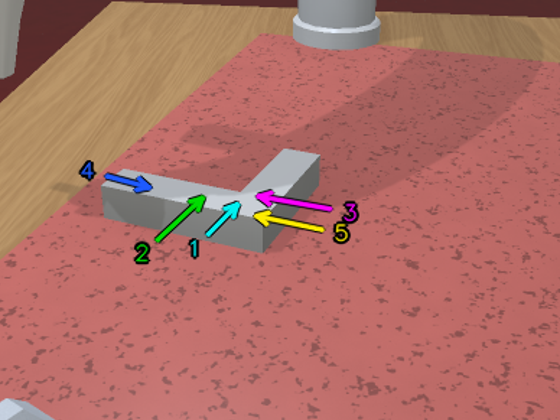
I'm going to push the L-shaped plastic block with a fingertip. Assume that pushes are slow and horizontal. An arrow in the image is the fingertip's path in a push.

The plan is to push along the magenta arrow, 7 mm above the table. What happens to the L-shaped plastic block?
It slides, and turns counterclockwise by about 15° (seen from above).
